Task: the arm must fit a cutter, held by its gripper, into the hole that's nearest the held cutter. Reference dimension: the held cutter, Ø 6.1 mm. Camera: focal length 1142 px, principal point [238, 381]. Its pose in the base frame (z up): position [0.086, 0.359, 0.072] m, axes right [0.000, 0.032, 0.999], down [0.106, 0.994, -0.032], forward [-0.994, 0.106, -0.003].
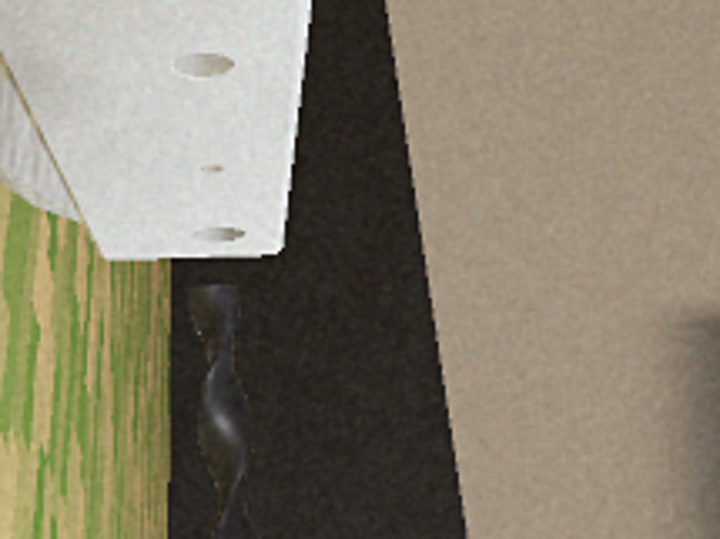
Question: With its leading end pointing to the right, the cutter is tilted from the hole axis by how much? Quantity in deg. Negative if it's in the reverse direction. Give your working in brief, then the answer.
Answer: Leading end at [213, 288]
20 mm back along its center line: [229, 470]
If it were straight, that would be at [219, 471]
The difference has a component of 10.1 px to the right
At about 9.36 px/mm, that's 10.1 / 9.36 = 1.1 mm
Its back end leans asin(1.1 / 20) = 3° that way, so its leading end points to the left
Answer: -3
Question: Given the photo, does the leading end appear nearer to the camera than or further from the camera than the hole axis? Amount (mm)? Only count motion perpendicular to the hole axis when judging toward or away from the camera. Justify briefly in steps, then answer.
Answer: Leading end at [213, 288], hole at [203, 66]
Gap along the axis ≈ 26.0 mm
Pushed straight in, it lands at [207, 62]
Its miss has a component of 4.2 px nearer to the camera
Scale that way ≈ 3.68 px/mm
Offset = 4.2 / 3.68 = 1.1 mm
Answer: nearer, 1.1 mm
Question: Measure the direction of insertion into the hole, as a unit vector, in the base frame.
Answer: [-0.25, -0.97, 0.00]
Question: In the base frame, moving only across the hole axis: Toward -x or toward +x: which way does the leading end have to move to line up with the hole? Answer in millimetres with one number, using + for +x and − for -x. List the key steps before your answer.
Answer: Move to the right ≈ -0.5 mm, along [-0.02, 0.01, 1.00]
Move further from the camera ≈ 1.1 mm, along [-0.97, 0.24, -0.02]
x: -0.5 × -0.02 + 1.1 × -0.97 = -1.1 mm
Answer: -1.1
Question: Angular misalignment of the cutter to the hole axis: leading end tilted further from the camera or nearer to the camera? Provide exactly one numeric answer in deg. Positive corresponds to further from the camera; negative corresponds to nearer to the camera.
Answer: 1
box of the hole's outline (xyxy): [173, 53, 232, 78]
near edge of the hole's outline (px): [202, 53]
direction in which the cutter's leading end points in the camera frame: [-0.09, -0.98, 0.15]
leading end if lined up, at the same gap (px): [209, 290]
